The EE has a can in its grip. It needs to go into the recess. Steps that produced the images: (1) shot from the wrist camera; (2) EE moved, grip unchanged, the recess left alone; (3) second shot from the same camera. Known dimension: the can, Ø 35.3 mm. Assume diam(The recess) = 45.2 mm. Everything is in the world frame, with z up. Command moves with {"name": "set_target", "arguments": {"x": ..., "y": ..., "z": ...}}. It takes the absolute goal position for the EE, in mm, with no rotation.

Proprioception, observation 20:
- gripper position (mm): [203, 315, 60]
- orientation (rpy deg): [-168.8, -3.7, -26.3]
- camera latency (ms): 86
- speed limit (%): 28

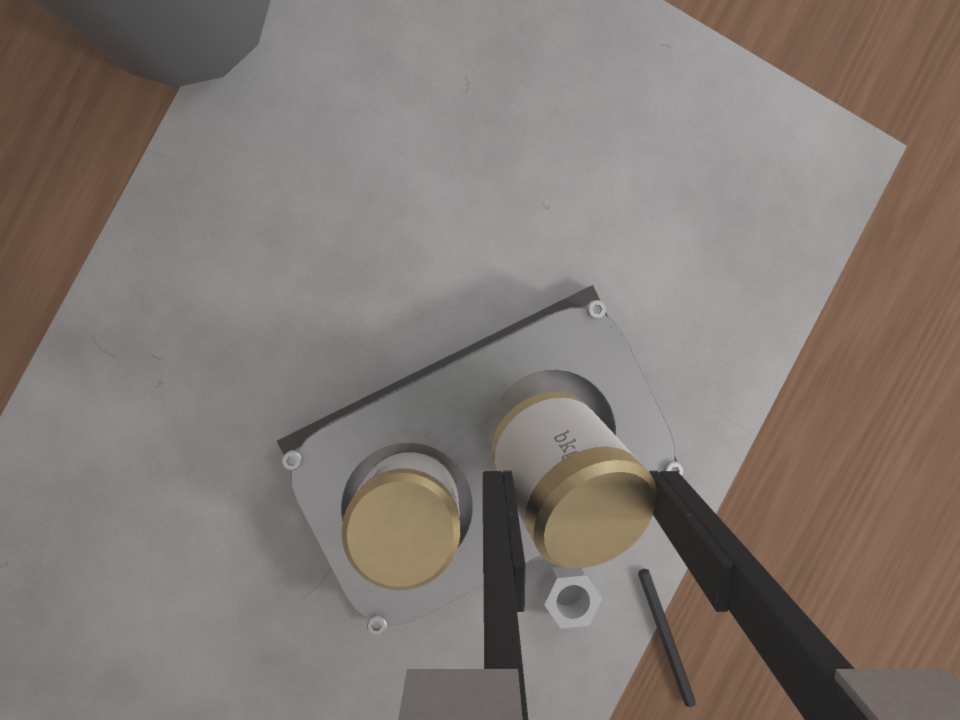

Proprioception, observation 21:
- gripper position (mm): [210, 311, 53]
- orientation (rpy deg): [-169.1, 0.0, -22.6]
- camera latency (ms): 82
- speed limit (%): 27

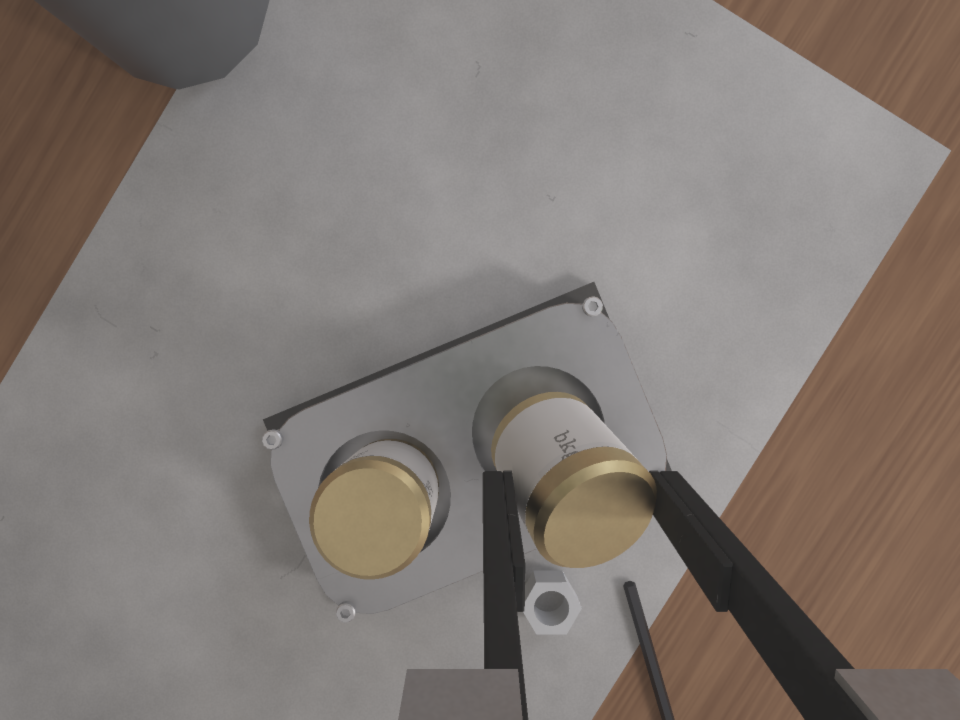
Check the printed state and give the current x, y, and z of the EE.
[210, 311, 53]
